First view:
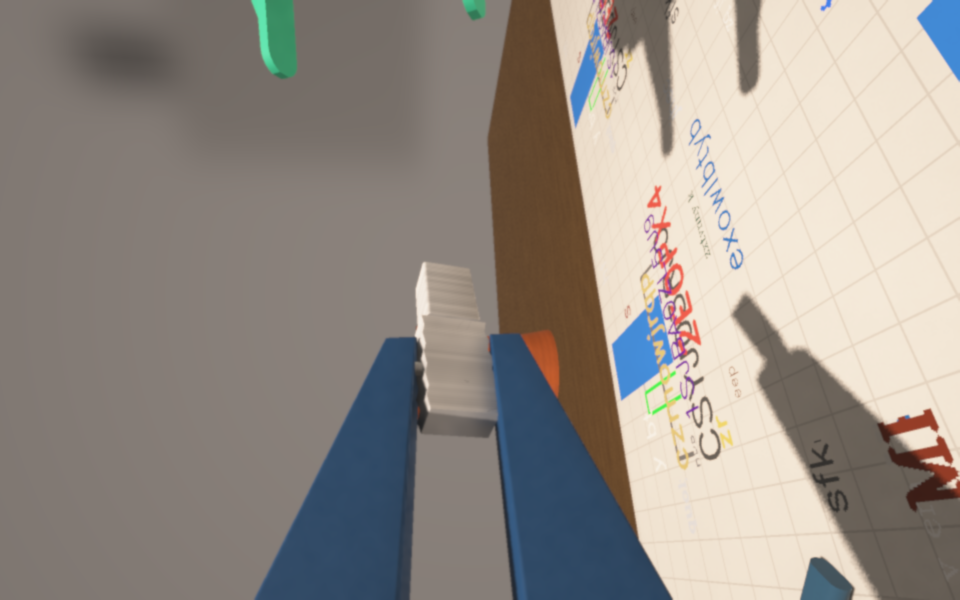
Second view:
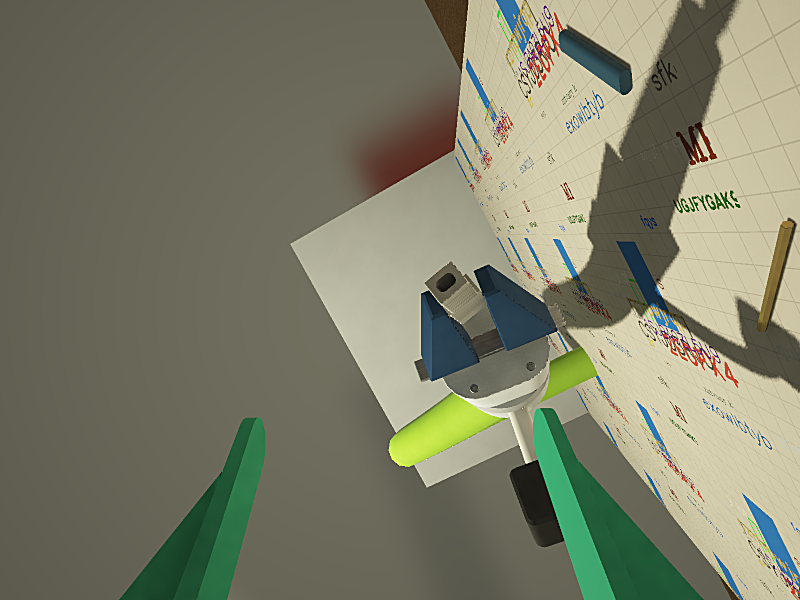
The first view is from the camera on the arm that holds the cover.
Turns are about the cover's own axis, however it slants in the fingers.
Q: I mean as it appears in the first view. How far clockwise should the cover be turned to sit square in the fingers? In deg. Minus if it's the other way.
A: -15.8
